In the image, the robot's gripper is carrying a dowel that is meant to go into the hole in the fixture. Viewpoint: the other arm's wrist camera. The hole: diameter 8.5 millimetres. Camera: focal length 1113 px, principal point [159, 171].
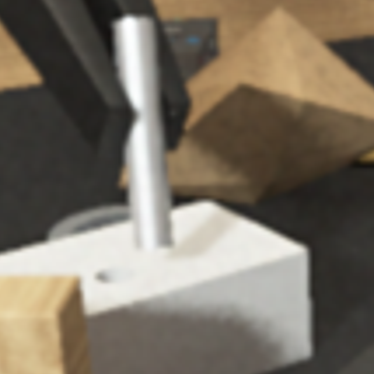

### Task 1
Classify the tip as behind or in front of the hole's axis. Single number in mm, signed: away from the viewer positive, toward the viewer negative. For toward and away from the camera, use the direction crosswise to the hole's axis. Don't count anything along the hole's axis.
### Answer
-2.6
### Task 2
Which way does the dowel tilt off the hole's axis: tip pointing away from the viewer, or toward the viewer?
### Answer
toward
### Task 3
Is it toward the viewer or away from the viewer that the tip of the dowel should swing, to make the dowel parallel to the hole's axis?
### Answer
away
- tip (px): [154, 248]
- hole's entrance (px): [114, 275]
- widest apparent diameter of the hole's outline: 41 px
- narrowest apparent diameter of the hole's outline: 16 px
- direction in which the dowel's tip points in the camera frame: [0.09, 1.00, -0.03]
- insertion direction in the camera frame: [0.08, 0.95, 0.30]
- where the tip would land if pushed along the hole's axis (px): [156, 276]
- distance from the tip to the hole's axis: 8.9 mm
